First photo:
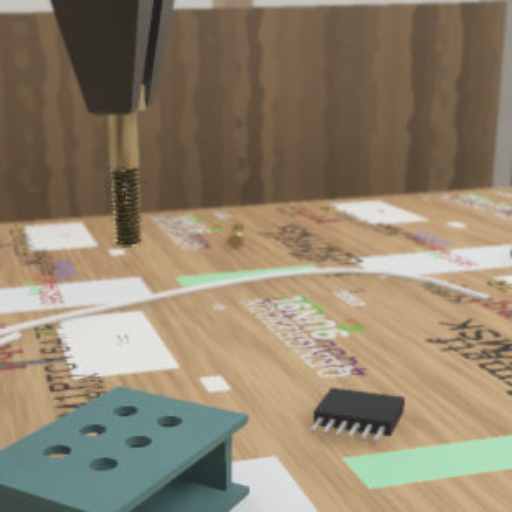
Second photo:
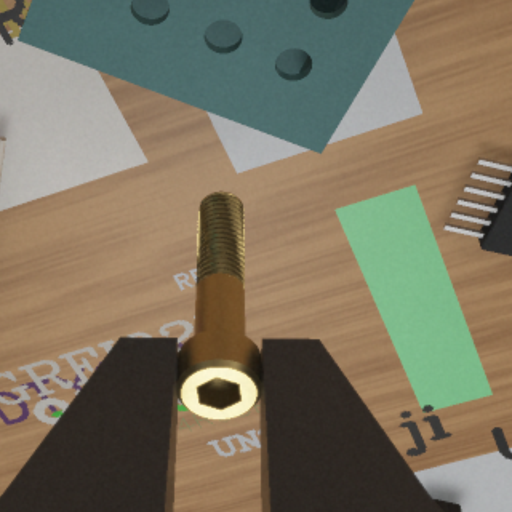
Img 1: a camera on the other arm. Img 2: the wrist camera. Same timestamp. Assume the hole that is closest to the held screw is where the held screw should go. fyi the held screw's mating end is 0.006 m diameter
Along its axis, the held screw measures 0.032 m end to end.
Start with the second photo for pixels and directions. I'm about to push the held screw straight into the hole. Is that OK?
Yes. It's lined up and straight, so guide it straight in.
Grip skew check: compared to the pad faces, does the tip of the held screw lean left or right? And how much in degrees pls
0 degrees
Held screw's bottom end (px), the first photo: [128, 244]
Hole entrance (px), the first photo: [138, 441]
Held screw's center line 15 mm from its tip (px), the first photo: [125, 171]
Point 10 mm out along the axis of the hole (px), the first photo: [136, 400]
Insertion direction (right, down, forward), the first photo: [0.03, 0.95, 0.31]
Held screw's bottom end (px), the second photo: [221, 208]
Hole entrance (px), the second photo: [223, 36]
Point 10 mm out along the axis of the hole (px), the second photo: [223, 68]
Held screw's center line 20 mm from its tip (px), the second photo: [220, 314]
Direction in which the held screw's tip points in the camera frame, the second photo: [-0.02, -0.62, 0.79]
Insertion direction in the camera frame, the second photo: [-0.02, -0.62, 0.79]
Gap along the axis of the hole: 44.9 mm
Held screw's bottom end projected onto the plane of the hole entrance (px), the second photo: [223, 37]
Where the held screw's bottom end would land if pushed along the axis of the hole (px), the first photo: [138, 441]
